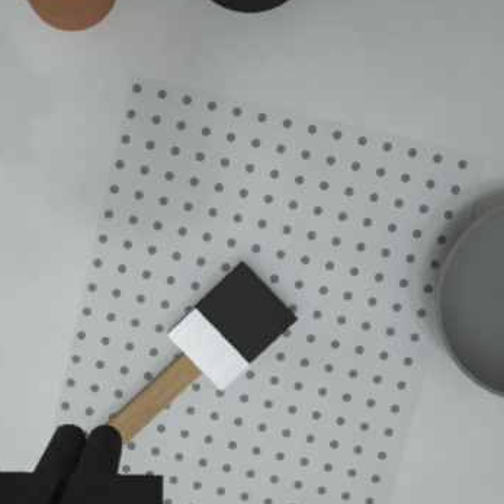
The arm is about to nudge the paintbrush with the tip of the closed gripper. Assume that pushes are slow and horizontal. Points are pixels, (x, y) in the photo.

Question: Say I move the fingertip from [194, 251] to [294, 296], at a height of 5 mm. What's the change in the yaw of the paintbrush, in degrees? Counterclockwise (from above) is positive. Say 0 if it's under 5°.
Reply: -22
